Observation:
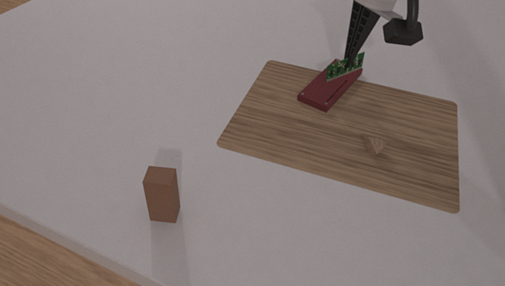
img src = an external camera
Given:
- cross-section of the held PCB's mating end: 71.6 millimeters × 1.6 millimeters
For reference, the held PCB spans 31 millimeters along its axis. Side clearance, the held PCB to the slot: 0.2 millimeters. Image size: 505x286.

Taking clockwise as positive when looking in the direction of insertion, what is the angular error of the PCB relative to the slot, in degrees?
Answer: 26°
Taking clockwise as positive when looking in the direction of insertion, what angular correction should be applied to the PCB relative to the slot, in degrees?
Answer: -26°
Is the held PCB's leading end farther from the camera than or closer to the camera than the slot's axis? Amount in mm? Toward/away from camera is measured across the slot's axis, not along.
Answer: Can't tell exactly from this view: probably between 12.0 mm farther and 24.0 mm farther. I'd look again from closer, or from another side.
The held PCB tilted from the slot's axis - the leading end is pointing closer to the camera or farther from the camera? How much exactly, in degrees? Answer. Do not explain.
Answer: 3° farther
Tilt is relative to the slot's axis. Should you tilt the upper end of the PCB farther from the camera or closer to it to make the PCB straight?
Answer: farther
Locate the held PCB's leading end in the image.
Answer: (343, 75)
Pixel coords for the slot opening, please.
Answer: (337, 90)
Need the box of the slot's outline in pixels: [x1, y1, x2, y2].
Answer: [326, 80, 347, 101]
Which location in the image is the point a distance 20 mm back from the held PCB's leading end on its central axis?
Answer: (345, 64)
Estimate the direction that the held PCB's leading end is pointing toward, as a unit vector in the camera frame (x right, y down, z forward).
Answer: [0.03, 0.71, 0.71]
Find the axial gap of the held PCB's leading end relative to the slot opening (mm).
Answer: 16.6
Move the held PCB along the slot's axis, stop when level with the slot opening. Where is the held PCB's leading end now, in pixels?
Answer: (341, 83)
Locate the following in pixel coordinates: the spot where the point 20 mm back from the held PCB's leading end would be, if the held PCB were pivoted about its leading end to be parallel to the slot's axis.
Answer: (346, 64)
